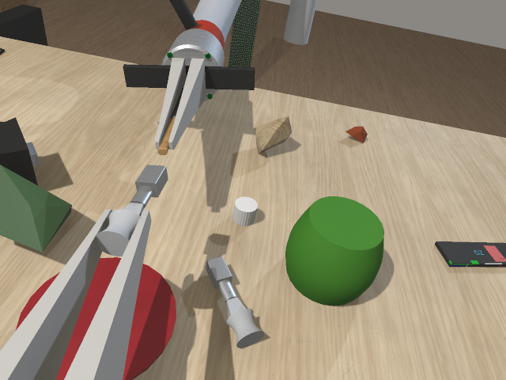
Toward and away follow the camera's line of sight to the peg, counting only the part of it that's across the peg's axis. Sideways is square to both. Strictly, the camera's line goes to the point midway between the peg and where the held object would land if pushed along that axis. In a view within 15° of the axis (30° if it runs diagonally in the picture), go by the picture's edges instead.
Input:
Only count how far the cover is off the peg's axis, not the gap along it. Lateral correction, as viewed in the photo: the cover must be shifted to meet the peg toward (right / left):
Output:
Left
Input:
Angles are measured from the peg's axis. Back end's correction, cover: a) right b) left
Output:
a
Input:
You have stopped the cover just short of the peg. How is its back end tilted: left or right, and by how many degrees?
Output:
Left, 7.0°
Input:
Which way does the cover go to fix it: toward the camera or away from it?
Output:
Away from the camera, 3.7 mm.
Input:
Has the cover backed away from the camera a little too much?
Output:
No
